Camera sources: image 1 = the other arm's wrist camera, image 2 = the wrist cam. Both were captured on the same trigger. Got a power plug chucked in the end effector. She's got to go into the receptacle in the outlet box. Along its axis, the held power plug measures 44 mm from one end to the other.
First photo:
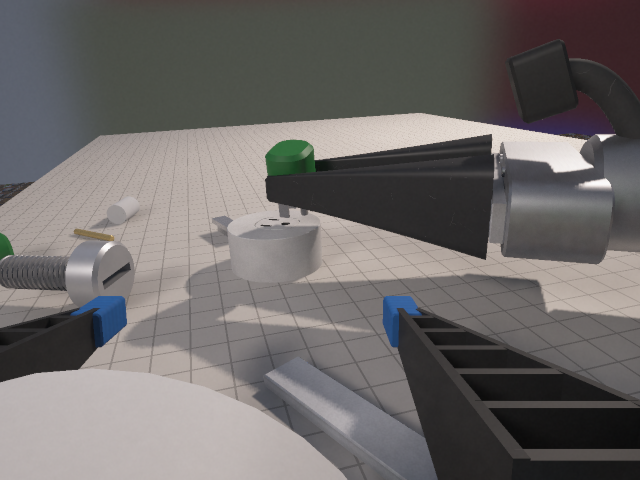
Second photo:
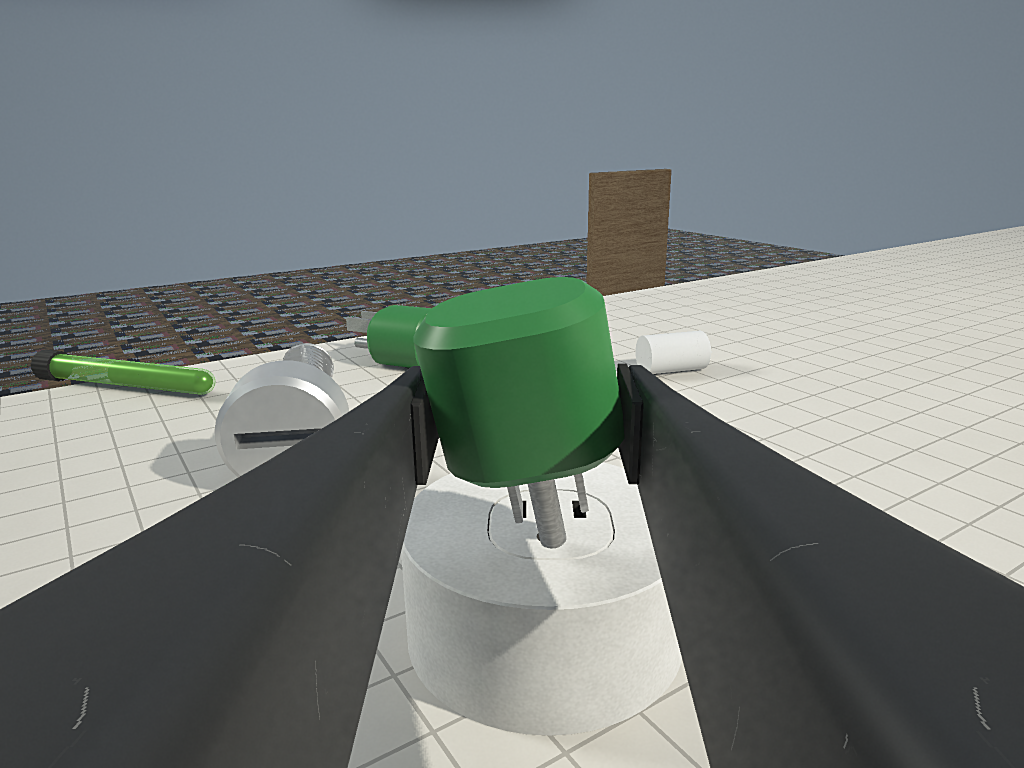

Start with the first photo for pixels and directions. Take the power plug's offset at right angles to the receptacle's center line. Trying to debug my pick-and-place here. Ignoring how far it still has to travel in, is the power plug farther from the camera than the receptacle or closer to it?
Closer
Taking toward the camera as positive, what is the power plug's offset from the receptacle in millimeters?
5.5 mm
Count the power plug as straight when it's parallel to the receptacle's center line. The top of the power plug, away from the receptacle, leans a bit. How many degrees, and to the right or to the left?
2.4° to the left
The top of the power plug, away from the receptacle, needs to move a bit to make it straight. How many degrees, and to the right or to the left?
2.4° to the right
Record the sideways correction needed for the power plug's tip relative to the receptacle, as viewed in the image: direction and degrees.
Left, 2.4°
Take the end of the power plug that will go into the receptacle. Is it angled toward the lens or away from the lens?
Away from the lens
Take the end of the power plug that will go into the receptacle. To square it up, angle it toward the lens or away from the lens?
Toward the lens
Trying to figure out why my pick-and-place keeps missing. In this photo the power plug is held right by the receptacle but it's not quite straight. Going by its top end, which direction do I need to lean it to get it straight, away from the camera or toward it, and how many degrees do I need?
Away from the camera, 10.8°
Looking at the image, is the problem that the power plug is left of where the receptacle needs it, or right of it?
It's right of it.
